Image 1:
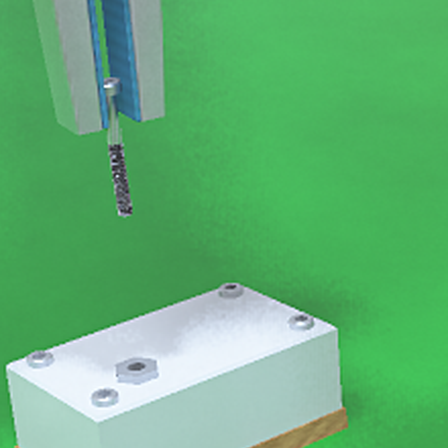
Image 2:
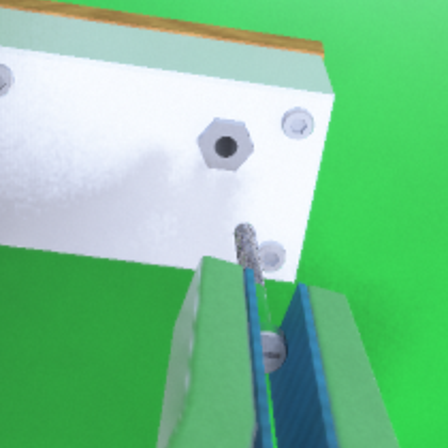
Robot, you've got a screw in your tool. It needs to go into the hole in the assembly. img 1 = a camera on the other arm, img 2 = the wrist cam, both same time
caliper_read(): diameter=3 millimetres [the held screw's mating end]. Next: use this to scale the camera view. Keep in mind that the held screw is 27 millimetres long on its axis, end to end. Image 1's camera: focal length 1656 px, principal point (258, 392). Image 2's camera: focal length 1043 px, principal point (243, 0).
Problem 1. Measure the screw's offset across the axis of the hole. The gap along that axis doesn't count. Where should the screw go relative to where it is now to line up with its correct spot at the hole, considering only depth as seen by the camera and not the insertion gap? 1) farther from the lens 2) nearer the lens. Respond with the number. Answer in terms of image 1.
1
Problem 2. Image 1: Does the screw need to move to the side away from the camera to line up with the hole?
Yes
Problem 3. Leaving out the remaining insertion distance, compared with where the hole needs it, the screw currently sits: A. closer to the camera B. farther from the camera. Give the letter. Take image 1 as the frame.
A
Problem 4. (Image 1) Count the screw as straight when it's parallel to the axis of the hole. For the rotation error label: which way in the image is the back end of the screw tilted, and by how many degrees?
Left, 2°
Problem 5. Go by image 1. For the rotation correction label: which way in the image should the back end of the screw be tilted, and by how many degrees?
Right, 2°
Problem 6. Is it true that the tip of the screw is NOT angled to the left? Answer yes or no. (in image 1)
yes
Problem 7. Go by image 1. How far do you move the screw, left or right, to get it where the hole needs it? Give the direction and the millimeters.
1.4 mm left
